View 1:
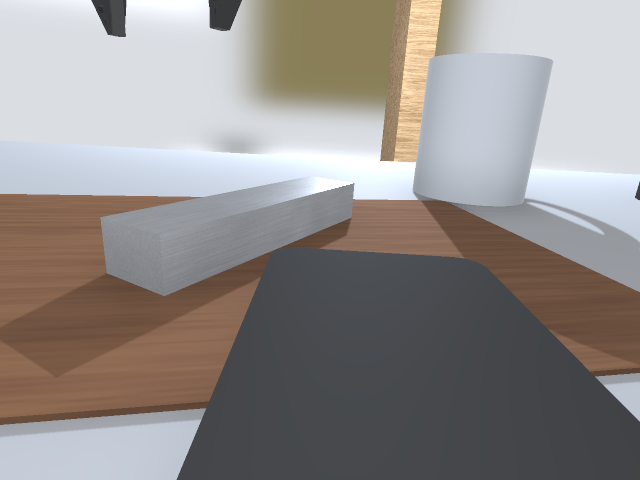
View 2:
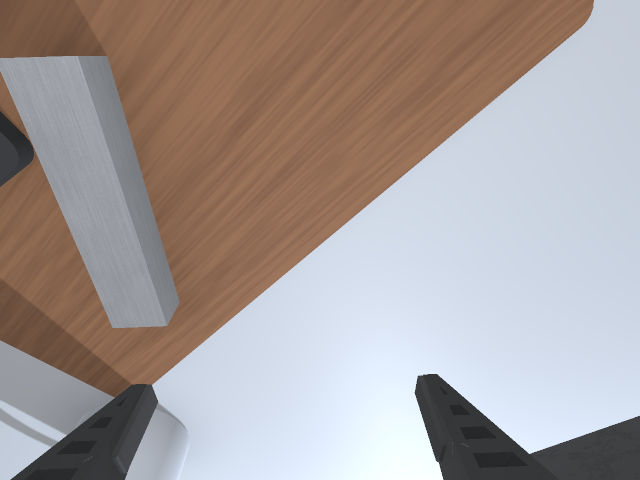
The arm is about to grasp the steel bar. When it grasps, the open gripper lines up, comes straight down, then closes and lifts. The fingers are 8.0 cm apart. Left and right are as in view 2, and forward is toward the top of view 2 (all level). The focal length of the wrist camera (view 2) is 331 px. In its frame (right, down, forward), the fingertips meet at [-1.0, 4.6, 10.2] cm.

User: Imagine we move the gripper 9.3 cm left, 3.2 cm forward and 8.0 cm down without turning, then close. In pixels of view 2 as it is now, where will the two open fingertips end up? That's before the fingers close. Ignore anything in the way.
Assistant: [8, 201] and [181, 196]

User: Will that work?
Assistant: Yes.

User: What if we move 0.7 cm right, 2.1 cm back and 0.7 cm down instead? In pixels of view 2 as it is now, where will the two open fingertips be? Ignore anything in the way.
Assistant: [197, 413] and [421, 405]

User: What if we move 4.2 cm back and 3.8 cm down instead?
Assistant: [211, 379] and [381, 373]

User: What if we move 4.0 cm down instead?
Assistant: [195, 307] and [388, 301]

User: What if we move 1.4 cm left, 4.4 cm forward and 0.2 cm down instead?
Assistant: [58, 269] and [380, 260]
